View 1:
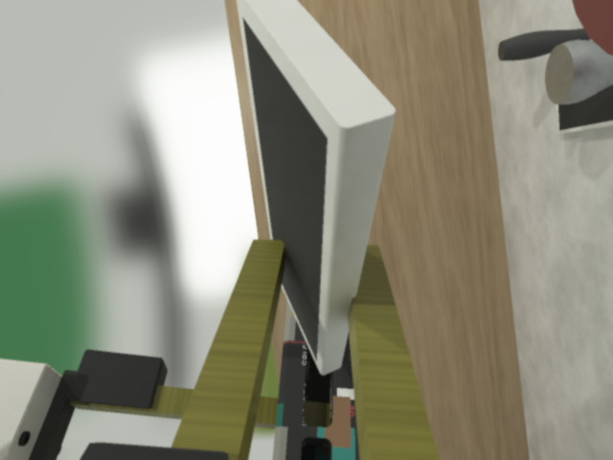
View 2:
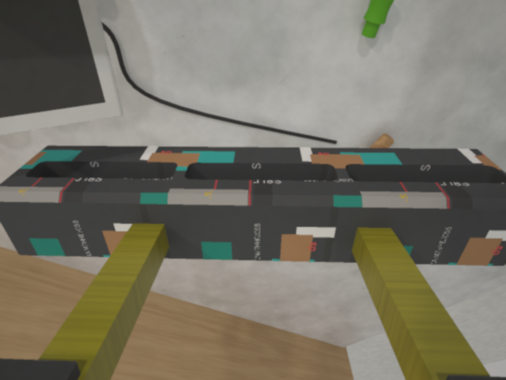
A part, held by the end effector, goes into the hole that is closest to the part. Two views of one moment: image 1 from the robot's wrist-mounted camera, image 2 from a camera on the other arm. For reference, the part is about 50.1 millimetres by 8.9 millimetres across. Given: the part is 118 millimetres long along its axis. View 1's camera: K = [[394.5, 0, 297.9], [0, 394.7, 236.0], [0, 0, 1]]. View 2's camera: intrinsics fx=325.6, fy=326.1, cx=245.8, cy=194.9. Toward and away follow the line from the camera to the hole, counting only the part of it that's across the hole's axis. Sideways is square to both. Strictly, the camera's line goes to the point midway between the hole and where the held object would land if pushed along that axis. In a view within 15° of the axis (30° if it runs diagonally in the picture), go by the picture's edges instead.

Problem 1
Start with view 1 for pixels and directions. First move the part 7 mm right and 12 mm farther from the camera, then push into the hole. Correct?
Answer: No. That move goes the wrong way. Turn the part 27 deg clockwise, as seen from its tail end. Shift the part 7 mm right and 12 mm closer to the camera. Then push it straight in.

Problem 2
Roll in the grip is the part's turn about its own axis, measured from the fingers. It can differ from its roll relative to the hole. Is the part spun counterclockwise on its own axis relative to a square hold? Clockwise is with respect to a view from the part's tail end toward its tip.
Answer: Yes

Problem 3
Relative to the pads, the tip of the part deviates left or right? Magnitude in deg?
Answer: 1 deg right
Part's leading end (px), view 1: (305, 315)
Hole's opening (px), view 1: (319, 360)
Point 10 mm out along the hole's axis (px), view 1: (320, 353)
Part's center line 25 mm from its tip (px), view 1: (305, 287)
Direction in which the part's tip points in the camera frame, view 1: [0.02, 0.57, 0.82]
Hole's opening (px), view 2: (103, 169)
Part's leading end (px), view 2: (38, 124)
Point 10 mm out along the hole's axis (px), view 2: (95, 144)
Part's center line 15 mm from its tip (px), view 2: (18, 74)
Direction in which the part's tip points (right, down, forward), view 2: [0.01, 0.81, 0.58]
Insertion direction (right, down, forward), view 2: [0.01, 0.82, 0.57]
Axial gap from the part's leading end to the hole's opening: 20 mm
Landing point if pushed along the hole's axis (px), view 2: (60, 179)
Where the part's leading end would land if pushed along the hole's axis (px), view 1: (305, 333)
